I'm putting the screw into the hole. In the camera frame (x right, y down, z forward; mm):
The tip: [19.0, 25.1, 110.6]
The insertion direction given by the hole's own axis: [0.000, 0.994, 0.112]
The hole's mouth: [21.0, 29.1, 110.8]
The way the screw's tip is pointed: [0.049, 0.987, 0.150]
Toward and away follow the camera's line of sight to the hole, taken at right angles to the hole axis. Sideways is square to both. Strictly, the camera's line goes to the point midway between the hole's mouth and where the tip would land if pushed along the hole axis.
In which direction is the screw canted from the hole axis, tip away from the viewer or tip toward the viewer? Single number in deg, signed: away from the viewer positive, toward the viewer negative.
3
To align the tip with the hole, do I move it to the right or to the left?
Right
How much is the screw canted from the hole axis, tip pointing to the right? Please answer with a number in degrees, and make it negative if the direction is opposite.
2
